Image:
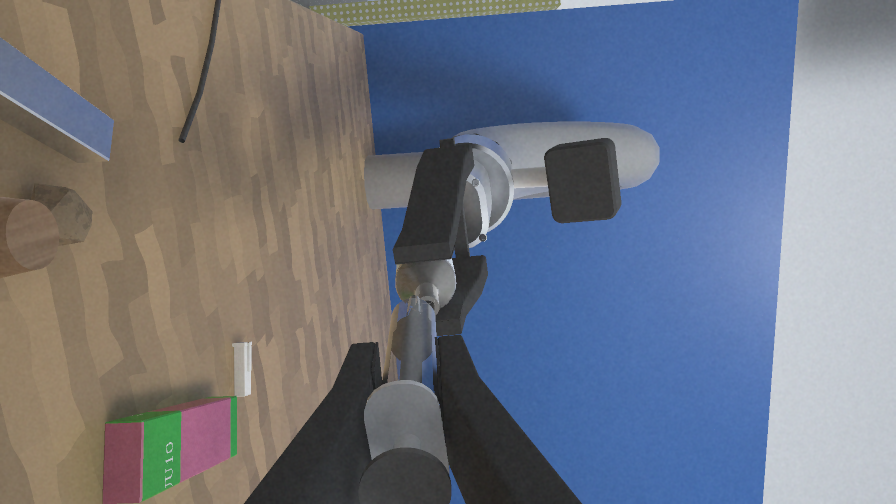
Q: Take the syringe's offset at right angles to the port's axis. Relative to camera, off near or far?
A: Near
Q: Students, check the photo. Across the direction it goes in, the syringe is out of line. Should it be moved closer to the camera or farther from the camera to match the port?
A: Farther
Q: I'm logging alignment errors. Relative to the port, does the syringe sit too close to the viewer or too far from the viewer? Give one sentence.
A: It sits too close to the viewer.
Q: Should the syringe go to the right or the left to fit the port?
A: It should go to the right.
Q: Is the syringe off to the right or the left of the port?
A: It's off to the left.
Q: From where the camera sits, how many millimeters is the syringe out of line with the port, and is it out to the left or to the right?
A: 4.6 mm, to the left
